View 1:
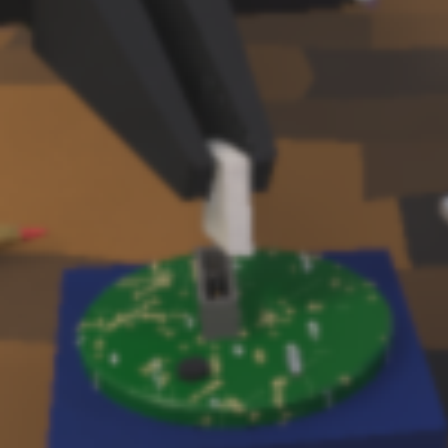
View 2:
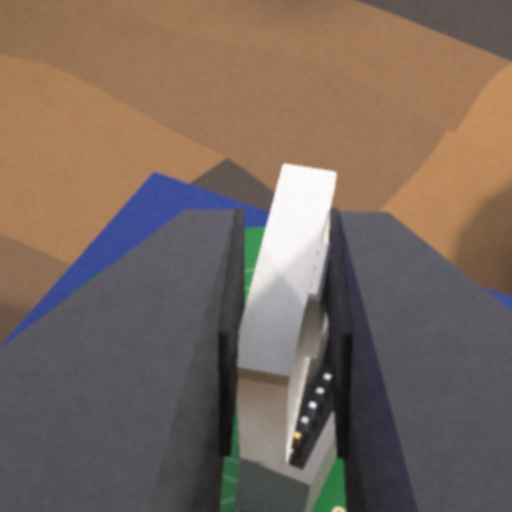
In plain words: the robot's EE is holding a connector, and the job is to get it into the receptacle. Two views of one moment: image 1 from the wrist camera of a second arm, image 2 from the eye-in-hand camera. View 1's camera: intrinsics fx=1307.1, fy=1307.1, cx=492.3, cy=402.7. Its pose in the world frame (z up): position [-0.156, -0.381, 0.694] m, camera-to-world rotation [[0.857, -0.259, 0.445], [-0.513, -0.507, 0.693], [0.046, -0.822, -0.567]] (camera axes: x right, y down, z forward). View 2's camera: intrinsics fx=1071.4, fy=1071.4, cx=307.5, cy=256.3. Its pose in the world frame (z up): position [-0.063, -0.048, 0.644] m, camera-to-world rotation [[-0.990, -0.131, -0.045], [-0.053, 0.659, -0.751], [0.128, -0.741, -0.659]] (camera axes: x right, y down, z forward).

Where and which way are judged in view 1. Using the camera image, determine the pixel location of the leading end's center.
[228, 243]
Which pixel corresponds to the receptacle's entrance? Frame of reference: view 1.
[215, 272]
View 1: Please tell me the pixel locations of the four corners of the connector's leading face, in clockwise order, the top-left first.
[205, 233], [226, 231], [252, 254], [229, 257]
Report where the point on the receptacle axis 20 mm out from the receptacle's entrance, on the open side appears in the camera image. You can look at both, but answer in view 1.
[208, 190]
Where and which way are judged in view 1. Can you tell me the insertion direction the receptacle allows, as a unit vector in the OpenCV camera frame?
[-0.05, 0.82, 0.57]
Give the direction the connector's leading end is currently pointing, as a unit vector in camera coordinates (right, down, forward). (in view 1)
[-0.01, 0.93, 0.36]
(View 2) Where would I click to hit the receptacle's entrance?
[318, 389]
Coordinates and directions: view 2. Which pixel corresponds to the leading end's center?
[284, 370]
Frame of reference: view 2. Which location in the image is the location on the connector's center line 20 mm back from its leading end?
[286, 267]
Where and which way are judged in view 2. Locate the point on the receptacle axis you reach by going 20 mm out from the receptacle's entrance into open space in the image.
[343, 263]
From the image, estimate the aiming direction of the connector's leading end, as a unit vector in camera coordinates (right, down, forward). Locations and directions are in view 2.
[-0.02, 0.59, 0.81]
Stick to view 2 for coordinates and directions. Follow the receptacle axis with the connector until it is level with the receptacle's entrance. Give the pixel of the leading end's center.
[279, 400]
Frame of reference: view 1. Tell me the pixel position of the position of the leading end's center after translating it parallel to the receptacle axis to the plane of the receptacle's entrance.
[229, 263]
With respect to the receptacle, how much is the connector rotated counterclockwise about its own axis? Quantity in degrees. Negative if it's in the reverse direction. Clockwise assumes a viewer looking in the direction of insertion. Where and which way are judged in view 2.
12
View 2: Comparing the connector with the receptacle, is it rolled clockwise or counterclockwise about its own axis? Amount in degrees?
Counterclockwise, 12°
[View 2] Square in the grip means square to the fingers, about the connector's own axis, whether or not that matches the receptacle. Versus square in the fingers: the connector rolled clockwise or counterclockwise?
Clockwise
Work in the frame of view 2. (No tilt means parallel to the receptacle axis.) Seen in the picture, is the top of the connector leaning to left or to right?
left
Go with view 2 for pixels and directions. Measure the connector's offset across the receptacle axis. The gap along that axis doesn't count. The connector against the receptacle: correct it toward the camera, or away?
away
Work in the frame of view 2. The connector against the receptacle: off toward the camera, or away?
toward the camera
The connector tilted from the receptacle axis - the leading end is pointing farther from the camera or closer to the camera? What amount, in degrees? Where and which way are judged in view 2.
Farther, 13°
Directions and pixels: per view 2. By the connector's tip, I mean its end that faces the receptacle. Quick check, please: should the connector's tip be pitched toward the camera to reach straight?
Yes
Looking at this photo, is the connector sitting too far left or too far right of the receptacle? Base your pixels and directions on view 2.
It's sitting too far left.
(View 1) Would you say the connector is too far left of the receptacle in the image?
No
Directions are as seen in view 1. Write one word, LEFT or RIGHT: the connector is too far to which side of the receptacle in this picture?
RIGHT
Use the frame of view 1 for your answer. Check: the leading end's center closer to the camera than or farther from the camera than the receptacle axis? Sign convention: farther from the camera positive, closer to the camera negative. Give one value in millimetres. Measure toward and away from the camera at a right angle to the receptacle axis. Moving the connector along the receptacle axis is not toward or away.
3.7
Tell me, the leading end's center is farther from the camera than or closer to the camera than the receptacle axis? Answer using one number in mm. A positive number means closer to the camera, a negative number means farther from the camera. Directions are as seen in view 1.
-3.7
